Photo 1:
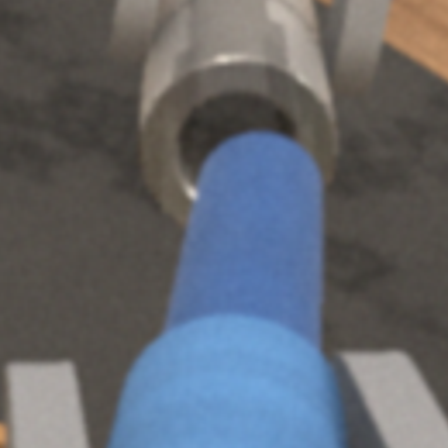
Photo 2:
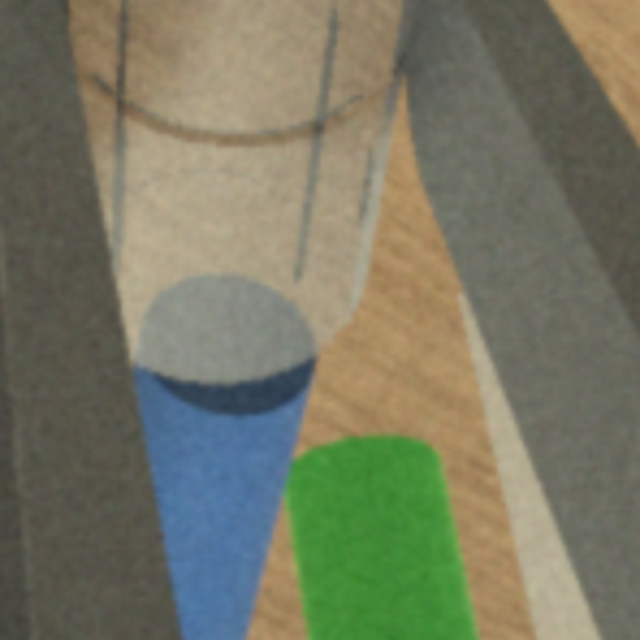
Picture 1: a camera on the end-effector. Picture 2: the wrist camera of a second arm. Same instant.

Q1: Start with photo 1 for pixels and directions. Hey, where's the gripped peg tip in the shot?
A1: (259, 192)
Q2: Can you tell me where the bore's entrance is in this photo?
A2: (237, 152)
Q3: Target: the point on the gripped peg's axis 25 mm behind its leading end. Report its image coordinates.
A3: (249, 274)
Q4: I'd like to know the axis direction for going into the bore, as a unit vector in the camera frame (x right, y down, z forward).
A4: [0.10, -0.46, 0.88]
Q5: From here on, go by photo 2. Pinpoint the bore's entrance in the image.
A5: (207, 251)
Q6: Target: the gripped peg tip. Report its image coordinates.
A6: (228, 343)
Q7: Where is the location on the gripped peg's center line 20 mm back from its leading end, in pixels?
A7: (195, 499)
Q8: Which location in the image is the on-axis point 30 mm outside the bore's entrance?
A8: (186, 474)
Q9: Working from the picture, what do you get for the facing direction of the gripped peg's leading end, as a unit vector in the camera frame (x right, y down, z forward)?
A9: [0.06, -0.74, -0.67]
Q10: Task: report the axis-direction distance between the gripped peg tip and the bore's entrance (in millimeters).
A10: 11
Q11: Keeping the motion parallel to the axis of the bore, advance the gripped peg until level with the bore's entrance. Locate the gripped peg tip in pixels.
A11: (238, 251)
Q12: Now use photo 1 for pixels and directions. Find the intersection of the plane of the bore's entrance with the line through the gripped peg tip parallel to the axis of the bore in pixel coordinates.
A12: (256, 153)
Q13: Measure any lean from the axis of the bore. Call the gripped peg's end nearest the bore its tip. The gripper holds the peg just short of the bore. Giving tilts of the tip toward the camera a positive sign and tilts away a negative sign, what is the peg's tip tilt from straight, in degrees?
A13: -5°
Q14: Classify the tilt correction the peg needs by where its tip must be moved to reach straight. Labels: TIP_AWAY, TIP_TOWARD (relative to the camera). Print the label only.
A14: TIP_TOWARD
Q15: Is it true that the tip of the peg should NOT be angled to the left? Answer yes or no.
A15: no
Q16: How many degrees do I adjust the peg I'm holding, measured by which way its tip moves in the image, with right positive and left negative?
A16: -3°
